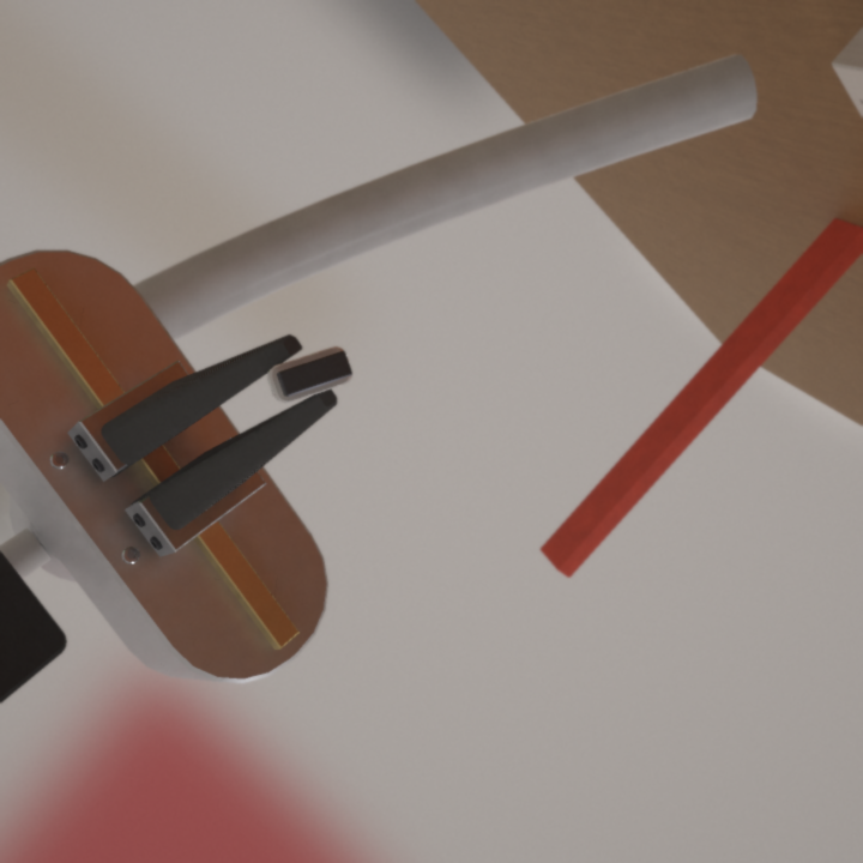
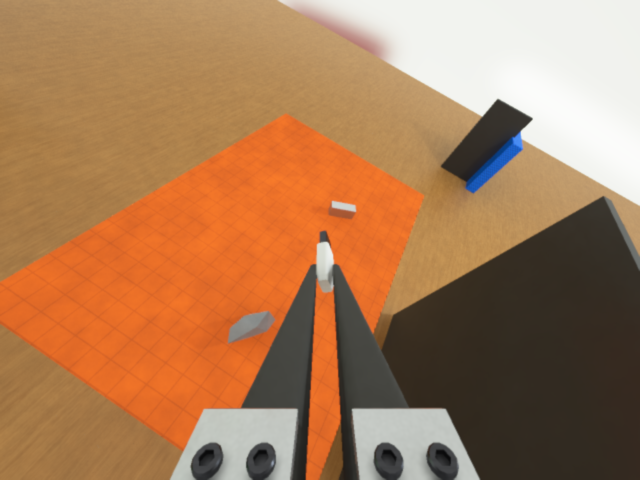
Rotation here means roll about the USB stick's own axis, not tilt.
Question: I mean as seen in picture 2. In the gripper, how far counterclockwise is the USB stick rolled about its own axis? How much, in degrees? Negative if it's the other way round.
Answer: 16

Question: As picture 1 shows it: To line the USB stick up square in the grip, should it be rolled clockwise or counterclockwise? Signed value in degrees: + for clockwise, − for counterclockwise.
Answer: -16

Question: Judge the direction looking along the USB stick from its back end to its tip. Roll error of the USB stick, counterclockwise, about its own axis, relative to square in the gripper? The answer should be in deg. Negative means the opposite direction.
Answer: 16
